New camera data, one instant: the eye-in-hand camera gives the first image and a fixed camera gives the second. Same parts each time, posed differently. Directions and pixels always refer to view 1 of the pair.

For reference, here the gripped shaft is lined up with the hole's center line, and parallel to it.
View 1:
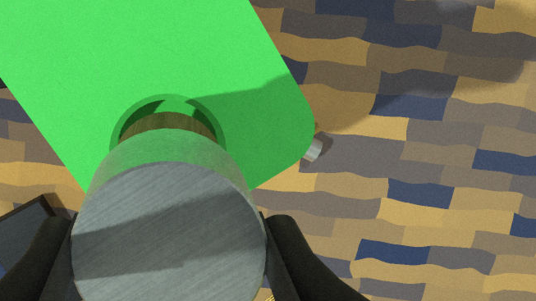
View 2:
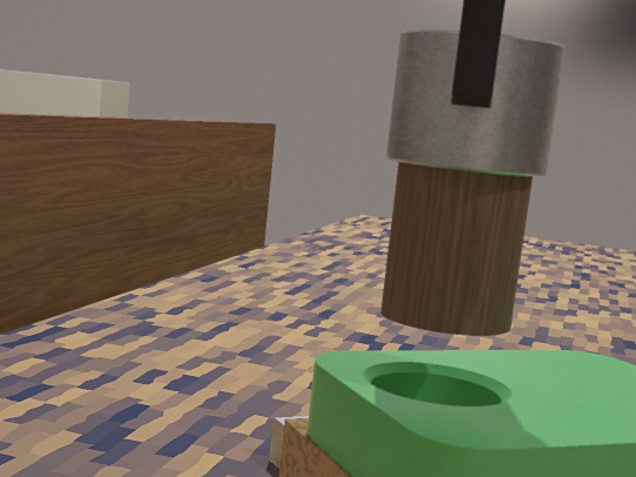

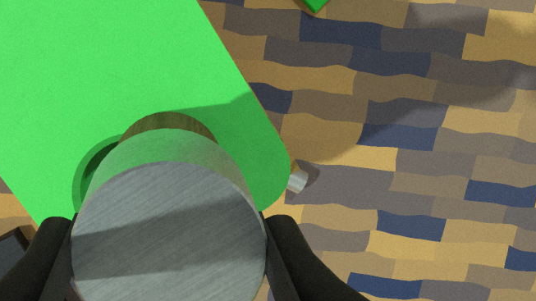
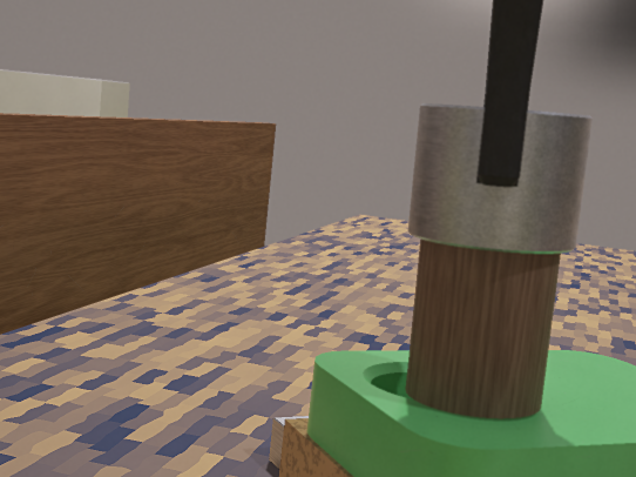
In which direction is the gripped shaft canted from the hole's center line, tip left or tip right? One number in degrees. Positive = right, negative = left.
0
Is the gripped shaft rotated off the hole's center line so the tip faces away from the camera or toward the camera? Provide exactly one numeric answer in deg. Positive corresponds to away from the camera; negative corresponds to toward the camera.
-1
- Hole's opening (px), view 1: (134, 194)
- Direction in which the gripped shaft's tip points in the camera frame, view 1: [-0.01, -0.33, 0.95]
